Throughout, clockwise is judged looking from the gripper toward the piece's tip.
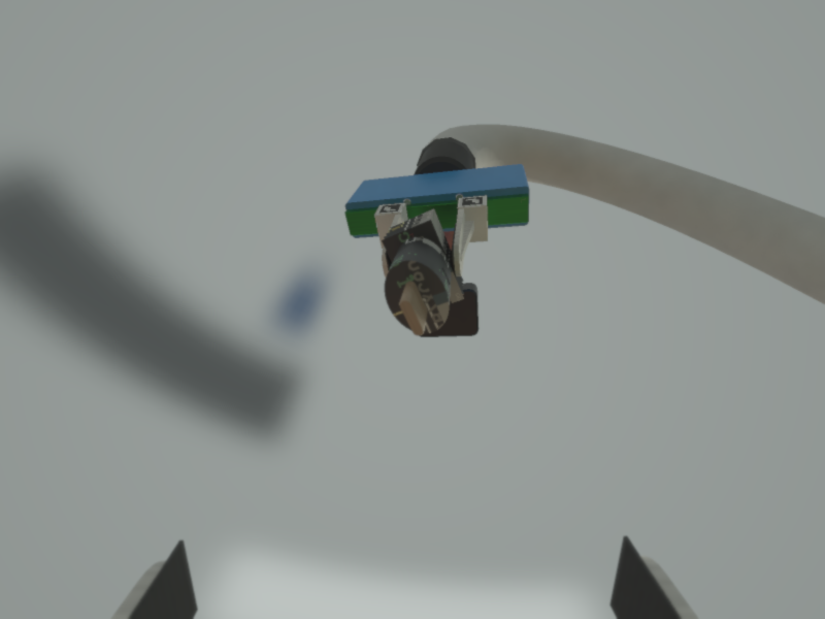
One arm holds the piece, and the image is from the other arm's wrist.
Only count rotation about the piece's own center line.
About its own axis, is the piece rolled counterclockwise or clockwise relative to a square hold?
clockwise
